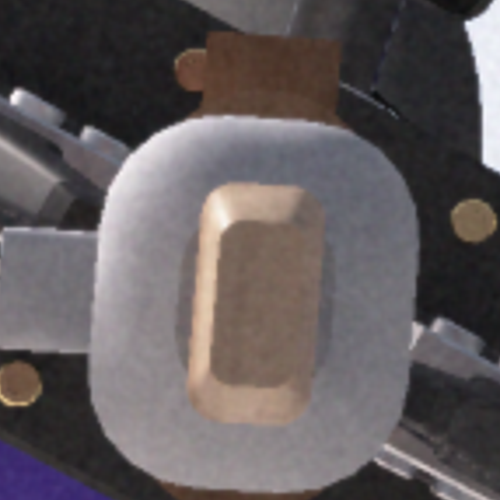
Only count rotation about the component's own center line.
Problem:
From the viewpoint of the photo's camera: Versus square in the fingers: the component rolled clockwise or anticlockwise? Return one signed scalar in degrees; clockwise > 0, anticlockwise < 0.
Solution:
-24.7
